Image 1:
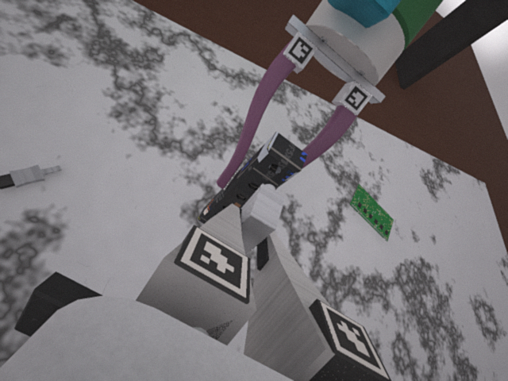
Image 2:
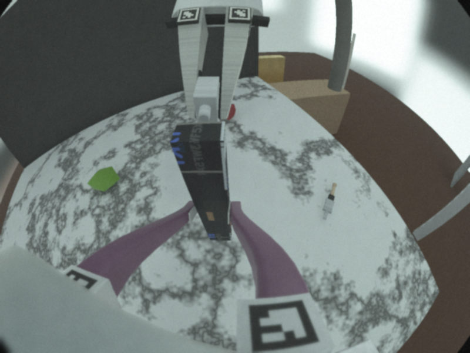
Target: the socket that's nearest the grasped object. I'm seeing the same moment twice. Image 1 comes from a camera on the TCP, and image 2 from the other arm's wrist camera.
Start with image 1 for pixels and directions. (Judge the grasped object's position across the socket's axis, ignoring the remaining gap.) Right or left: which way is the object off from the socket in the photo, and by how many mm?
Right, 2.9 mm

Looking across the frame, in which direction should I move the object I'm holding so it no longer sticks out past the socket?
To the left.

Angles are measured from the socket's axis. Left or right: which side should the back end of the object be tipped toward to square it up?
Left

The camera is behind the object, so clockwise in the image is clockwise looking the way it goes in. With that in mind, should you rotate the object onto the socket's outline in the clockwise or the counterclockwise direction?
Rotate it in the clockwise direction.

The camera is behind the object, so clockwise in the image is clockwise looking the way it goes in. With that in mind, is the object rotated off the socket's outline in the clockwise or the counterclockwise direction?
It's rotated off in the counterclockwise direction.

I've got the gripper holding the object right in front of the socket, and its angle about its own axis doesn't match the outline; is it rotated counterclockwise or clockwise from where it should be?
It's rotated 4° counterclockwise from where it should be.

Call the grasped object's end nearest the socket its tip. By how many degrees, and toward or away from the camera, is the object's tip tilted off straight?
12 degrees, away from the camera.

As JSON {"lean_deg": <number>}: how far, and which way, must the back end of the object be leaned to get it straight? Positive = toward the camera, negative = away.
{"lean_deg": -12}

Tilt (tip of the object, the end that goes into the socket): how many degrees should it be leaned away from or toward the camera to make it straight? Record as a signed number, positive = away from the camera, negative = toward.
-12°
